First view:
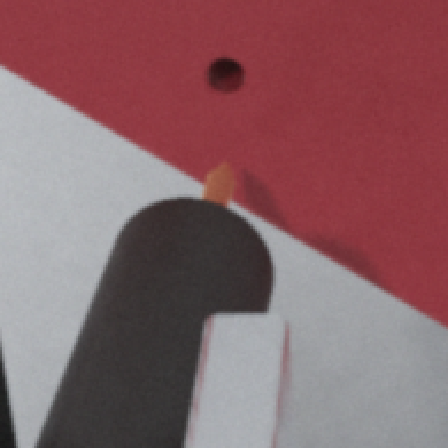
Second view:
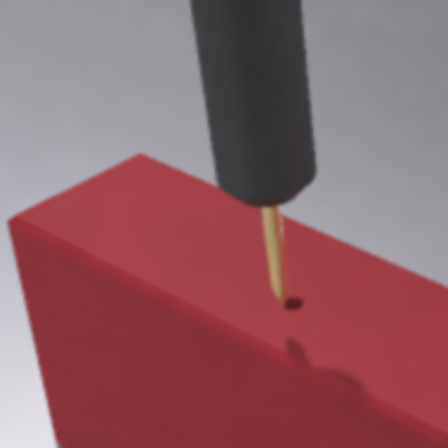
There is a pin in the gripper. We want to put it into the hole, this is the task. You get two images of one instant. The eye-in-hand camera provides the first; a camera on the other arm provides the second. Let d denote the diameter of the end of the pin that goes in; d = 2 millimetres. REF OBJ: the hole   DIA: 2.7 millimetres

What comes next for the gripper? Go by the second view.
Tilt the pin's back end 3° right, pivoting on its tip. Move the pin 1 mm right and 5 mm away from the camera. Then guide it straight in.
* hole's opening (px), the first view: (226, 77)
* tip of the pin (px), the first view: (226, 163)
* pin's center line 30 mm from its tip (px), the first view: (158, 380)
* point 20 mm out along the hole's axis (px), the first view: (199, 204)
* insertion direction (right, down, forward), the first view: [0.00, -0.60, 0.80]
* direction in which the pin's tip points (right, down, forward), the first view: [0.05, -0.59, 0.81]
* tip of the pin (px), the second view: (282, 307)
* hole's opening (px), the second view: (292, 302)
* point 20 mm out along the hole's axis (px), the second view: (282, 143)
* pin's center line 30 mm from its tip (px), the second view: (251, 45)
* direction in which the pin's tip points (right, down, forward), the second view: [0.08, 0.73, 0.68]
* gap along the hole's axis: 3 mm
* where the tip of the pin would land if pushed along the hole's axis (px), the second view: (284, 328)
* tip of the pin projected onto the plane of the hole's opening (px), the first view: (229, 147)
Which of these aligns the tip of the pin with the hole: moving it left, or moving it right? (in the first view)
left
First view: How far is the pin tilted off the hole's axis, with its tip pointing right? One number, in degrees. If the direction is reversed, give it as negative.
3
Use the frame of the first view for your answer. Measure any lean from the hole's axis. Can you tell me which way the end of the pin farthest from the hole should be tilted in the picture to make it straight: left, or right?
Right
